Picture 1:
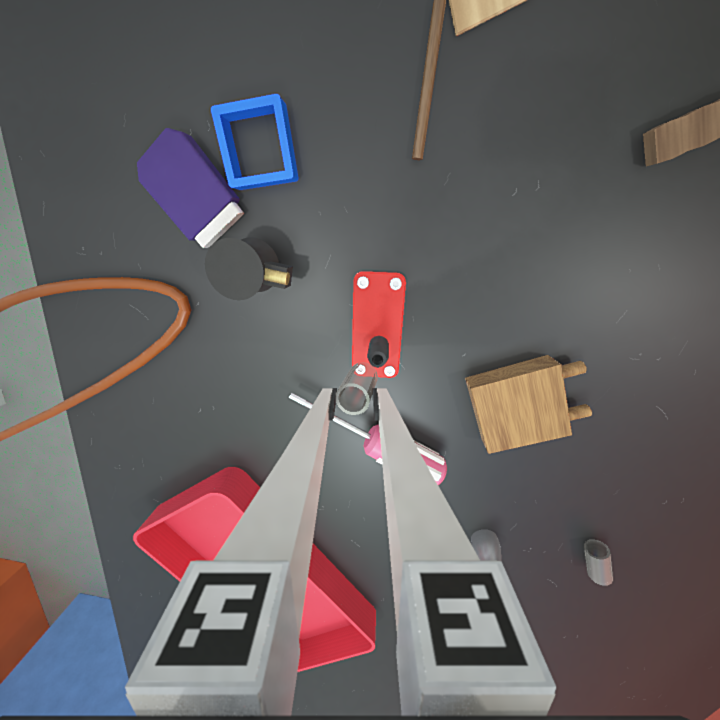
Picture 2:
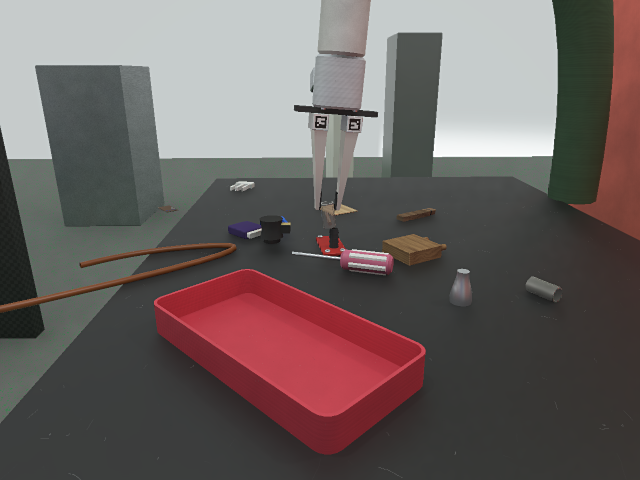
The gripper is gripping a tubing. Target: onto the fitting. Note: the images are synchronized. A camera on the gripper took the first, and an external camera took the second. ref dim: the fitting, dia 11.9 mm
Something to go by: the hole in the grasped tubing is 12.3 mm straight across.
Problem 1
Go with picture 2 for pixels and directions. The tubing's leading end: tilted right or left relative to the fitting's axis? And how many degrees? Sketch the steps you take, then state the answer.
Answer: Leading end at (329, 226)
20 mm back along its center line: (327, 210)
If it were straight, that would be at (329, 210)
The difference has a component of 1.8 px left
At about 0.88 px/mm, that's 1.8 / 0.88 = 2.0 mm
Its rear end leans asin(2.0 / 20) = 6° that way, so its leading end points right
Answer: Right, 6°

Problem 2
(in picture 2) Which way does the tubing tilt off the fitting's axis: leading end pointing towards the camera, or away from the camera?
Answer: Towards

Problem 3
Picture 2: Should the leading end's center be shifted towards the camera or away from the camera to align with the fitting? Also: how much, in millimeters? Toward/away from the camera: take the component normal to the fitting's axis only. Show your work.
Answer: Picture 2: leading end at (329, 226), fitting at (333, 228)
Picture 1: leading end at (363, 375), fitting at (377, 359)
Let g be the gap along the axis, d the offset away from picture 2's camera, and s the offset to the right in picture 2
s ≈ -5.3 mm
In picture 2 it looks 1.8 mm out along the axis: 0.95 g + 0.31 d = 1.8
In picture 1 it looks 8.9 mm out along the axis: 0.37 g - 0.92 d + 0.14 s = 8.9
Solving: g = 4.7 mm, d = -8.6 mm
Answer: Away, 8.6 mm

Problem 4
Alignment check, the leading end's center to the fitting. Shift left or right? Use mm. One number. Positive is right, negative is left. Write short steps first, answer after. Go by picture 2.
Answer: Leading end at (329, 226), fitting at (333, 228)
Gap along the axis ≈ 4.6 mm
Pushed straight on, it lands at (329, 230)
Its miss has a component of 4.5 px left
Scale that way ≈ 0.86 px/mm
Offset = 4.5 / 0.86 = 5.2 mm
Answer: 5.2
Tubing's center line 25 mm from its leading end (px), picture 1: (353, 396)
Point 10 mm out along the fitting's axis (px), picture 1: (376, 367)
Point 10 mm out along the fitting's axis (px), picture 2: (334, 220)
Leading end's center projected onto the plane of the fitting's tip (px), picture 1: (364, 371)

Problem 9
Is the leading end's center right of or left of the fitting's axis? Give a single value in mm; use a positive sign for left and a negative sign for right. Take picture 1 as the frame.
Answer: 6.1

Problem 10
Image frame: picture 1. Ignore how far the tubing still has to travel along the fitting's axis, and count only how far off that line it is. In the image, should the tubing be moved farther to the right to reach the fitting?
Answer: Yes
